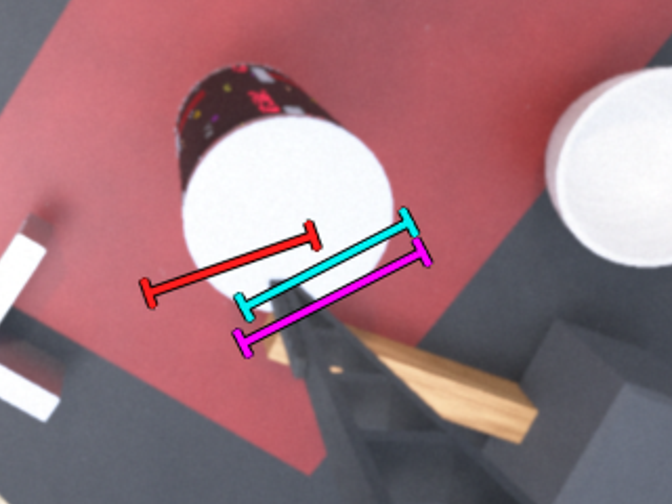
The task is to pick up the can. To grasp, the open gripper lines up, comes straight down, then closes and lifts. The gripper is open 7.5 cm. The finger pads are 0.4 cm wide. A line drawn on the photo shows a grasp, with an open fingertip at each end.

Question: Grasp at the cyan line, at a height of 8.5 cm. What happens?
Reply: A finger catches its edge, and pushes it aside.
